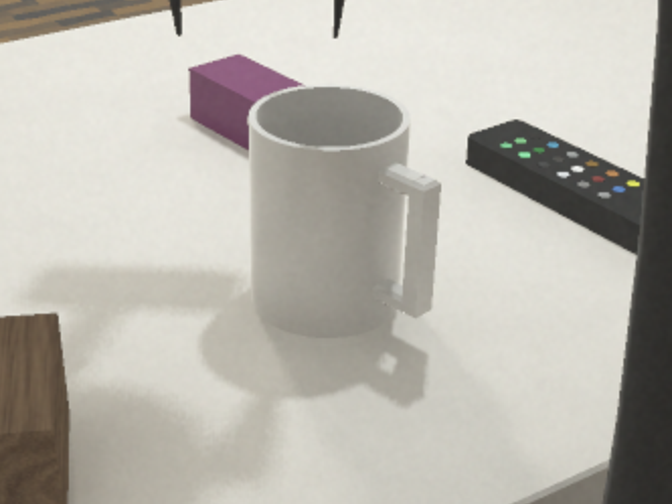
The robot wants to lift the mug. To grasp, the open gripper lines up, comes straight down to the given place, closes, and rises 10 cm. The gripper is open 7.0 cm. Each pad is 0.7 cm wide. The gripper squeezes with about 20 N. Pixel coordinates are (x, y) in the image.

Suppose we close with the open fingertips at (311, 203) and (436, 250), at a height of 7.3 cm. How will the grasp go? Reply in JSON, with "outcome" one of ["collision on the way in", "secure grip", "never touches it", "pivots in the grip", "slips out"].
{"outcome": "collision on the way in"}
